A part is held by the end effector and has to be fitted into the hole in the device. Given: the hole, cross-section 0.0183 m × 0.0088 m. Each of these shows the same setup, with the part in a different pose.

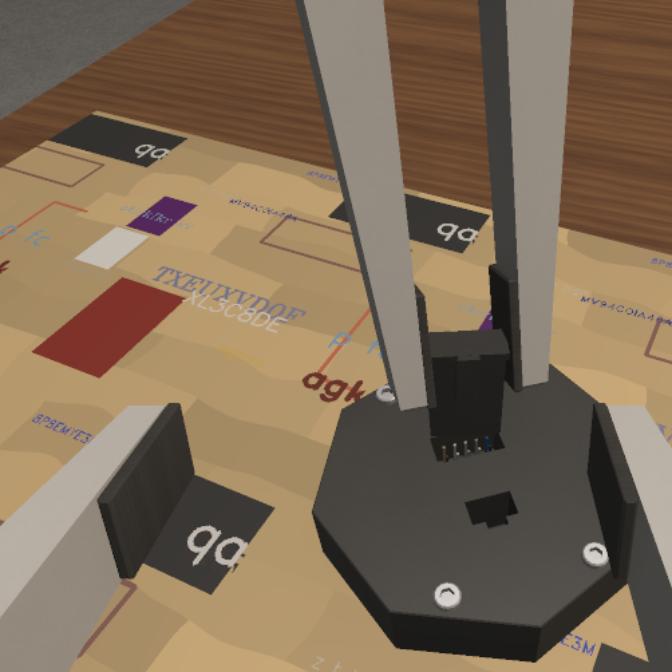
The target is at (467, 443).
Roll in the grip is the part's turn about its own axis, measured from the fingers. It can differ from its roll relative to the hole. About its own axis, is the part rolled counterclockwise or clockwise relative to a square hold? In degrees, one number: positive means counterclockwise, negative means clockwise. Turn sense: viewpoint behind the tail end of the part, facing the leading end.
-11
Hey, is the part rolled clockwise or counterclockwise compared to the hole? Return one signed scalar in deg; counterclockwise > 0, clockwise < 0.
-11
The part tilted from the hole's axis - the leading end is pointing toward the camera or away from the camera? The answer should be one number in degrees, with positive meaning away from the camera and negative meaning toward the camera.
-3
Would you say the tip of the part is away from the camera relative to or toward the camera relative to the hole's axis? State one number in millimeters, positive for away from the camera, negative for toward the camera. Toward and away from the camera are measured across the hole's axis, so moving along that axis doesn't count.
+2
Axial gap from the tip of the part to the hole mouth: 6 mm

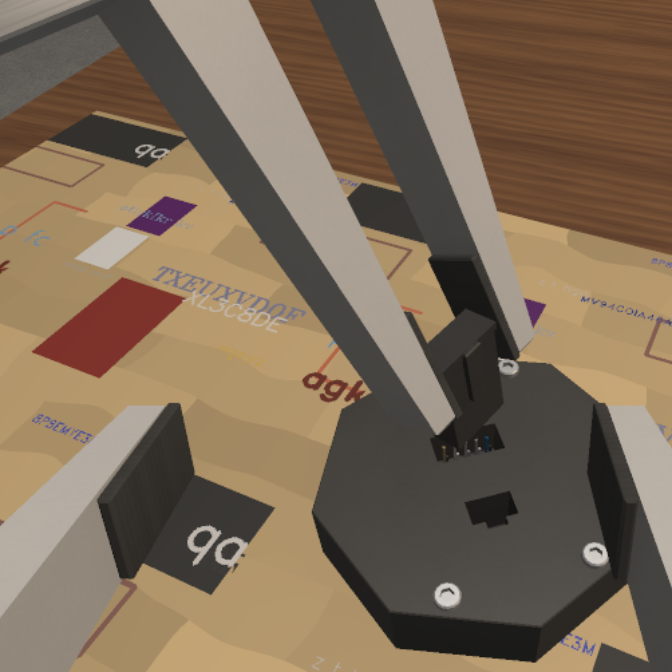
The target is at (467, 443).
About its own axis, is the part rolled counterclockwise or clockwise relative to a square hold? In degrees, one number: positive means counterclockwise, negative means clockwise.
0
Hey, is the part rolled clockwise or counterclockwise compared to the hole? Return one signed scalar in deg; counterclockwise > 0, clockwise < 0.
+34
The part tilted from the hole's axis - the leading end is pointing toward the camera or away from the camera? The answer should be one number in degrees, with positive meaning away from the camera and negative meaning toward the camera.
-1
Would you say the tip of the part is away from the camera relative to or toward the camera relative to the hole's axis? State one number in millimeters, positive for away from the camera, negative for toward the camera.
-2
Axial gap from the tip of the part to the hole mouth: 11 mm

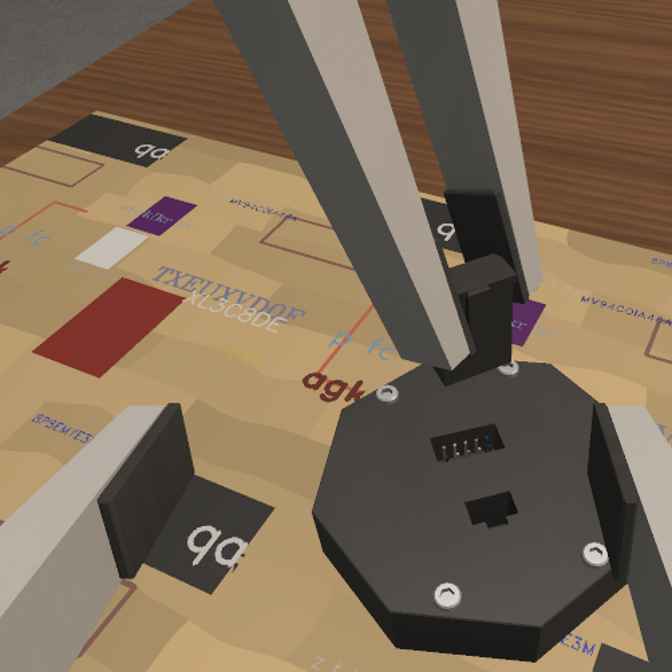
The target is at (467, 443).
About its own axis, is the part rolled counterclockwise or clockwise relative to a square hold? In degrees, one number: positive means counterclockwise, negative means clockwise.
-28
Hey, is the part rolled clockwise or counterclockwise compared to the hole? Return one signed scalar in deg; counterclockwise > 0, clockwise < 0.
+9
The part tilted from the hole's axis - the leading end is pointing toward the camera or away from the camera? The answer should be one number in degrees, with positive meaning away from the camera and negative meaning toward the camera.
0
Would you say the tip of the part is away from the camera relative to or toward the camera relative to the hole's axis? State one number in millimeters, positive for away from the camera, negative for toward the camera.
+6
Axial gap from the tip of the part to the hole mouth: 24 mm

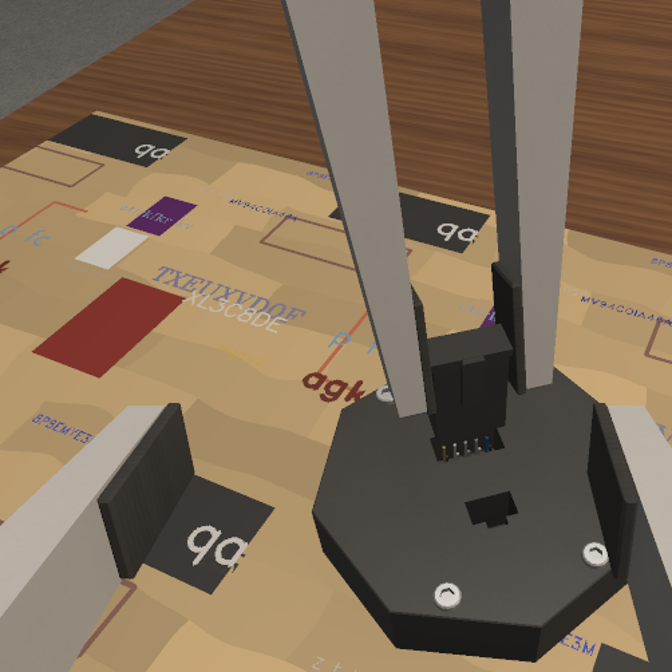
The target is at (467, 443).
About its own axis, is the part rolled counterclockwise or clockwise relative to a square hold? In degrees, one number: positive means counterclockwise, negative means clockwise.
0
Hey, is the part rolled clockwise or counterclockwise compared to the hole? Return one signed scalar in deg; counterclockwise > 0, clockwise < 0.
0
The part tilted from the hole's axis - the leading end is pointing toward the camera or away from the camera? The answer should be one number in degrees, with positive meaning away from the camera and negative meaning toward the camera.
0
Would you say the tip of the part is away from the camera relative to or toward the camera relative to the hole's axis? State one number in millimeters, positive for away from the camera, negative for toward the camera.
0
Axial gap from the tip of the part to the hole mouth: 9 mm

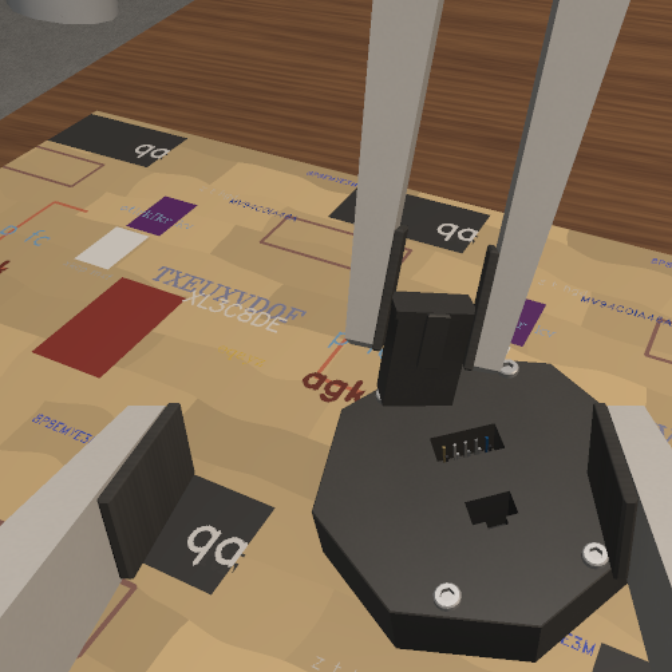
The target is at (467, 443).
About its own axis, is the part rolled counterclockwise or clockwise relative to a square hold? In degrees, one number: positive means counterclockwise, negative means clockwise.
+19
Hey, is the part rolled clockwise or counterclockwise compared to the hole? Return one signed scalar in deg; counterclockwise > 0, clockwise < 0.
-2
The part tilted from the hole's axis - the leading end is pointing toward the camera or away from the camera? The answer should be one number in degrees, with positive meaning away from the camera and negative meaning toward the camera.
-11
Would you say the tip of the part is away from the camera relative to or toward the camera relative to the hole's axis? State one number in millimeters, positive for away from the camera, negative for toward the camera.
+4
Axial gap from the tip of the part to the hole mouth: 15 mm

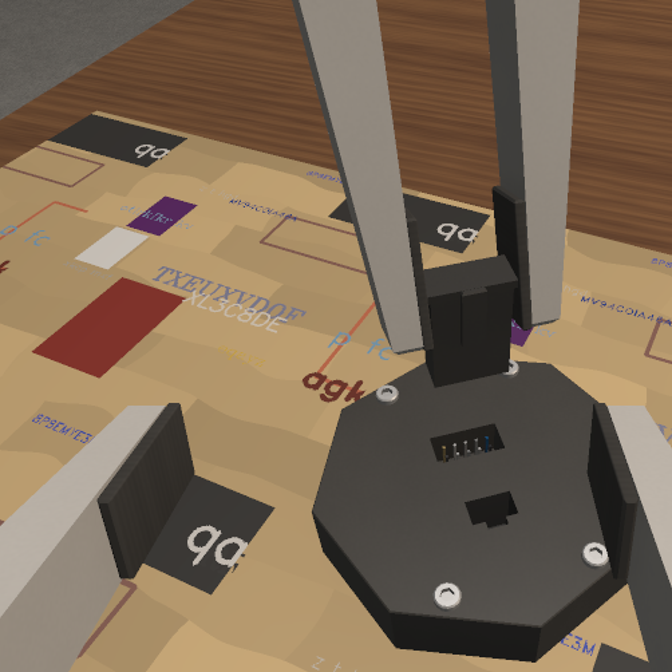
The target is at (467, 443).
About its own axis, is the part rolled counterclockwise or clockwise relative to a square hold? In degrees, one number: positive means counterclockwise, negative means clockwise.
0
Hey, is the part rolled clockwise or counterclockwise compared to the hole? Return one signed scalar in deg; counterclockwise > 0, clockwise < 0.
0
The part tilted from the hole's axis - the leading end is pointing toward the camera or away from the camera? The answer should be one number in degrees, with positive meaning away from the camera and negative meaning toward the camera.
0
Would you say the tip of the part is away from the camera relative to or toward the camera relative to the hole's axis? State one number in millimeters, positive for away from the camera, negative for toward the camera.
0
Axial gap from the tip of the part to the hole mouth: 29 mm

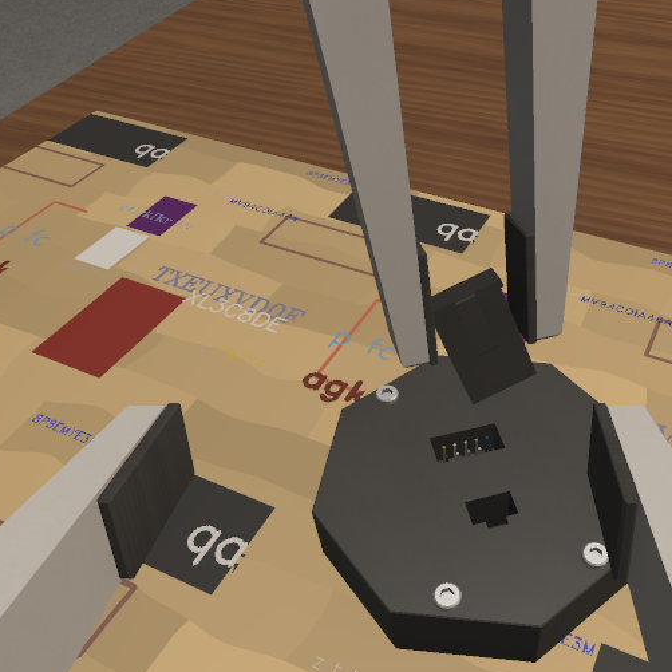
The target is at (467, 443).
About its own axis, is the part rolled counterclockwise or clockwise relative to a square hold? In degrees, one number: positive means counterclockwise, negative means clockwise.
-3
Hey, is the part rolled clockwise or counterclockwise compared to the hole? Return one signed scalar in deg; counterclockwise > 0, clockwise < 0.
0
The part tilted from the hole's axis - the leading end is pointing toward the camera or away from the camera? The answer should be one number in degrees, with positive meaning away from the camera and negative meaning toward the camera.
-14
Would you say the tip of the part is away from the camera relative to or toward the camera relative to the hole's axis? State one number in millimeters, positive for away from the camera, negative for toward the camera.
+8
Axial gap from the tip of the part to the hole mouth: 16 mm

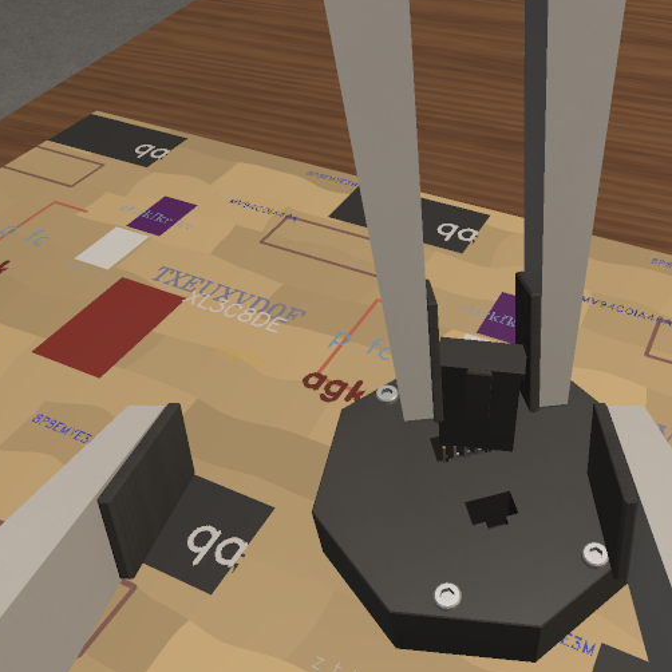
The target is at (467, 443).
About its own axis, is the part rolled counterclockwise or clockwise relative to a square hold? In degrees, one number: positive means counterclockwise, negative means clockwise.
-16
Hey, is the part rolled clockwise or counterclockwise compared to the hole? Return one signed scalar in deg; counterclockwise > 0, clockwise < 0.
-23
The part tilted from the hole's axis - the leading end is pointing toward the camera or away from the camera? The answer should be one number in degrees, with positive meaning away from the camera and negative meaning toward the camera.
0
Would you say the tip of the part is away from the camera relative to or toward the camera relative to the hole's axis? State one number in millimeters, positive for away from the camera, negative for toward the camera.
-7
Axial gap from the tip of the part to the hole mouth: 12 mm
